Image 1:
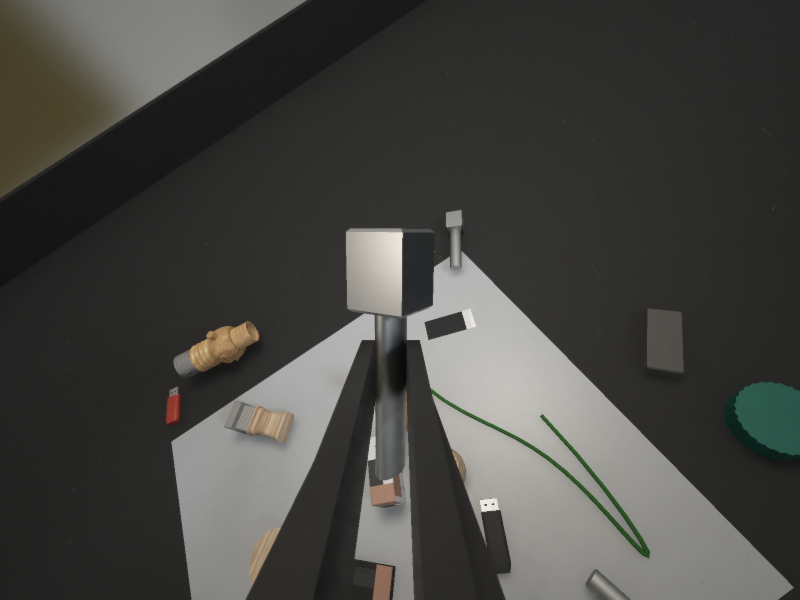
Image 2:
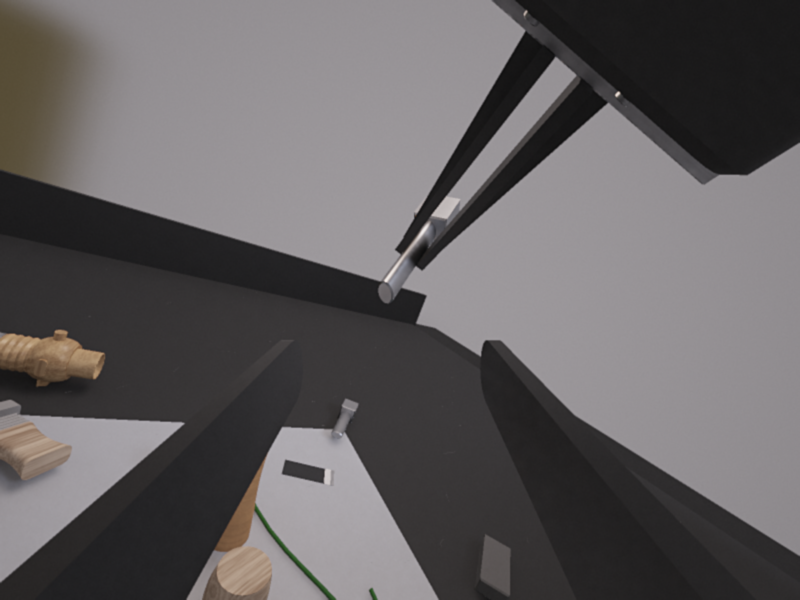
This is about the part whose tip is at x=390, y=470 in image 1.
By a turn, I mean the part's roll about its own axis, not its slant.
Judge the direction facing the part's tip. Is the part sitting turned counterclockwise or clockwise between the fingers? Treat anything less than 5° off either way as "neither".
Counterclockwise
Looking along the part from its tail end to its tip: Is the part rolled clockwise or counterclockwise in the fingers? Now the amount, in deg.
Clockwise, 32°
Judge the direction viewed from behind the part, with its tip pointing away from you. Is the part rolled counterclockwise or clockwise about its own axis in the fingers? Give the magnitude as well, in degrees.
Clockwise, 32°
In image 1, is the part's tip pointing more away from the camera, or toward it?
Away
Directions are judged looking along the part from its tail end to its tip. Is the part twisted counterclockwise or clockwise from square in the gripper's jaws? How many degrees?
Clockwise, 32°
